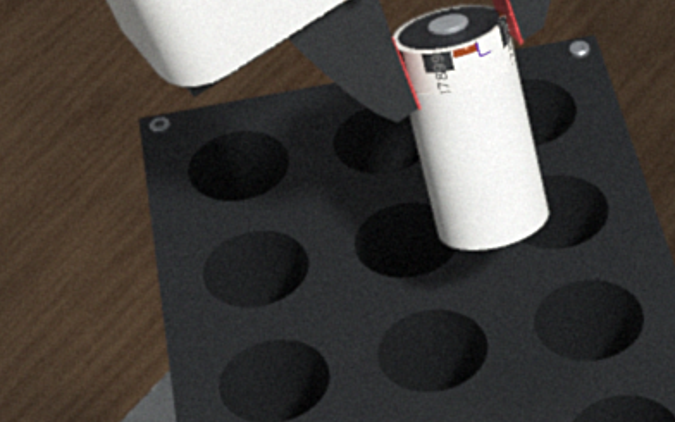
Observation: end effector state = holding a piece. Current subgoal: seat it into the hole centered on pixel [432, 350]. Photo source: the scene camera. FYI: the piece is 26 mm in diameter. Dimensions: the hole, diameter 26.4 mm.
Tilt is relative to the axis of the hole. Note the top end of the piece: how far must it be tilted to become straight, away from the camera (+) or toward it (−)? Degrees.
-19°

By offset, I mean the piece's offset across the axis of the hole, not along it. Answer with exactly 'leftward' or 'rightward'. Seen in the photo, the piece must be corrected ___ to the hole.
leftward

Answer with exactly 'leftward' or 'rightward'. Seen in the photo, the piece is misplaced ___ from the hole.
rightward

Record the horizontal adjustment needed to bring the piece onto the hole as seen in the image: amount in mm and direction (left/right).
18 mm left

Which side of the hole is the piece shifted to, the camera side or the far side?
The far side, 11 mm.

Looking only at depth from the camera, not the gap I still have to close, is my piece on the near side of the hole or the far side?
It's on the far side.

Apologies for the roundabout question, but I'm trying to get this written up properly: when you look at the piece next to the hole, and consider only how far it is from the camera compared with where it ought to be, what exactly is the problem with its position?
It's too far from the camera

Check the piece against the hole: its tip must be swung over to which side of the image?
Left

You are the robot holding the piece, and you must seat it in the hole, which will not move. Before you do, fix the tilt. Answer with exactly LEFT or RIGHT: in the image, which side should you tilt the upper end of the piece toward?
RIGHT

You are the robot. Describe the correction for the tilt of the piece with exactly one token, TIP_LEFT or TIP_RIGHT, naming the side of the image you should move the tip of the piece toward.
TIP_LEFT
